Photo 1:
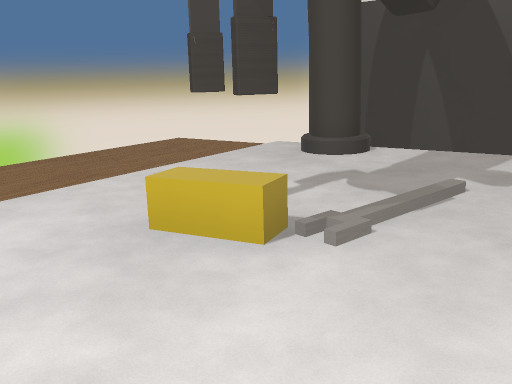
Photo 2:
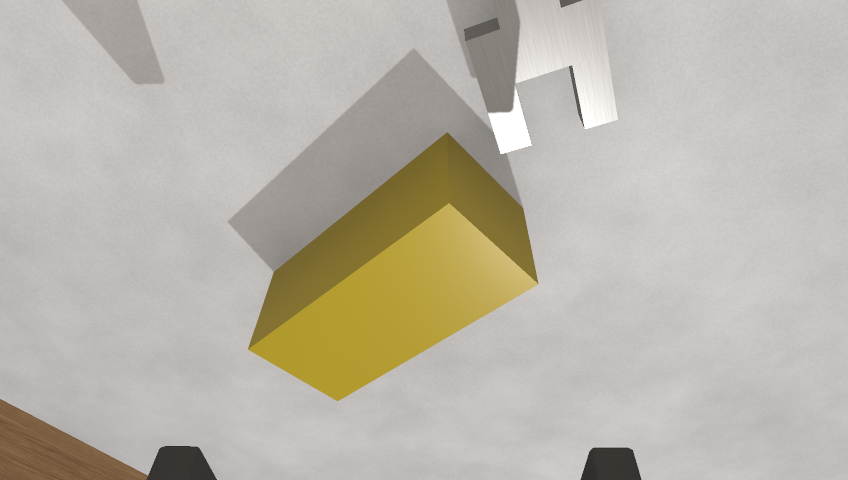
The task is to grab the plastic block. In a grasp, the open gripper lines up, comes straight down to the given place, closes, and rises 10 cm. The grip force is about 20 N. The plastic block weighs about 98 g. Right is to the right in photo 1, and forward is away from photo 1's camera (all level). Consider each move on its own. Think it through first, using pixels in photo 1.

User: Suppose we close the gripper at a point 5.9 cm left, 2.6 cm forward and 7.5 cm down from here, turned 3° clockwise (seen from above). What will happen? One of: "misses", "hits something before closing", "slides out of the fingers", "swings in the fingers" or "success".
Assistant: Open fingertips: (143, 193) and (158, 219)
Their height above the table: 1.1 cm
Way in: clear.
The fingers overlap it by 2.4 cm from their tips.
They meet a corner or a slope.
That's too steep for friction to hold.
Answer: slides out of the fingers

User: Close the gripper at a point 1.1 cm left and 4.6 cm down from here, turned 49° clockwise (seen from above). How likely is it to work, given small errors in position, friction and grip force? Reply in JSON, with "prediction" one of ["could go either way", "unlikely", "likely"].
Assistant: Open fingertips: (178, 179) and (242, 158)
Their height above the table: 4.1 cm
Way in: clear.
Between the pads: nothing. They close 0.5 cm short of it.
Answer: {"prediction": "unlikely"}

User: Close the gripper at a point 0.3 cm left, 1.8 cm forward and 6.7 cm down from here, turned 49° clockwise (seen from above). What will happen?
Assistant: Open fingertips: (197, 207) and (254, 181)
Their height above the table: 2.0 cm
Way in: clear.
The fingers overlap it by 1.6 cm from their tips.
Width at the pads: 3.6 cm
Once gripped, the pads press on it head-on.
Weight: about 98 g
Center of mass: (217, 202), 0.1 cm horizontally from the middle of where it's gripped
The pads can hold that.
Answer: It's held firmly, and lifts cleanly.
